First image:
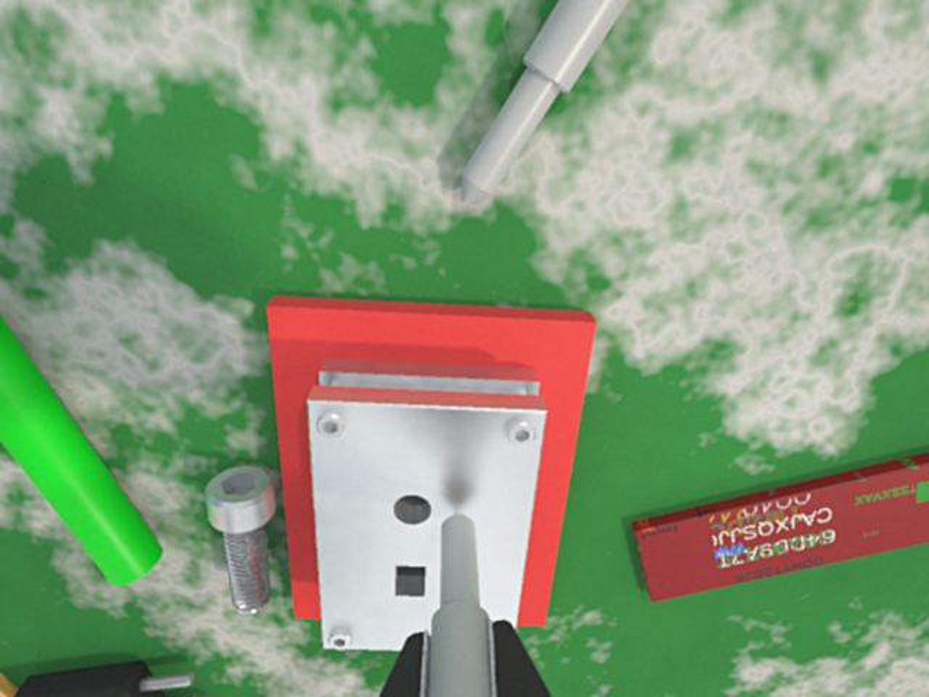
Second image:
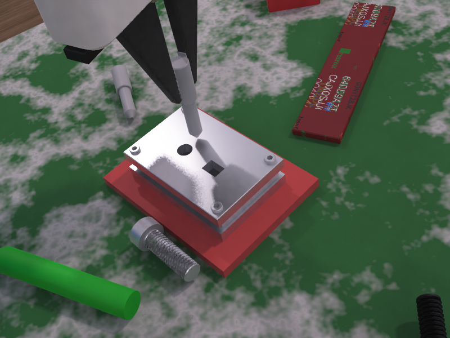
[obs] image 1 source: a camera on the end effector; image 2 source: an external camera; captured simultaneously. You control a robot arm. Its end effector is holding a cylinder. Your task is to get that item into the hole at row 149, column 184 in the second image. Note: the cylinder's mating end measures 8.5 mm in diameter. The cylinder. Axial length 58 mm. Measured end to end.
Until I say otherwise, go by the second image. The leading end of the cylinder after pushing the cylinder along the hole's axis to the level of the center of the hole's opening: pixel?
[197, 138]
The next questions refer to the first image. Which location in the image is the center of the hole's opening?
[412, 510]
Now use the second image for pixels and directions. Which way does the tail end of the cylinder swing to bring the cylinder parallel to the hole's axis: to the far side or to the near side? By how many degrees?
0°
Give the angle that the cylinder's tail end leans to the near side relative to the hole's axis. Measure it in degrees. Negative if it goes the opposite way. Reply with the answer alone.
0
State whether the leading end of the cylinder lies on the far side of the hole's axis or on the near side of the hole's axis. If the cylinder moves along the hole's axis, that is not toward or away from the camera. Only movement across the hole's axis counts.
Far side
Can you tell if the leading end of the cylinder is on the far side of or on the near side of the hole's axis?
Far side
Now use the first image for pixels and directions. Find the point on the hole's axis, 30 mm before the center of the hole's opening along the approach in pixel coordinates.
[403, 609]
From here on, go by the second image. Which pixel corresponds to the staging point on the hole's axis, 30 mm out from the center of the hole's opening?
[174, 114]
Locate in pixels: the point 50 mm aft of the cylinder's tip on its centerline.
[180, 72]
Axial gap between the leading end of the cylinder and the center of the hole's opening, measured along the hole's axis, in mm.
1.6 mm
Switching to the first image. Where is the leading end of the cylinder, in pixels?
[457, 514]
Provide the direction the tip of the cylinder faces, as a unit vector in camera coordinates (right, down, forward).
[-0.02, -0.44, 0.90]
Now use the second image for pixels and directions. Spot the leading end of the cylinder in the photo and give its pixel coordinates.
[197, 136]
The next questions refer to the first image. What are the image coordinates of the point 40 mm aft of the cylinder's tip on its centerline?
[461, 659]
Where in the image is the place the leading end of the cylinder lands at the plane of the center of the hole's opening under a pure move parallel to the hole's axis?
[457, 509]
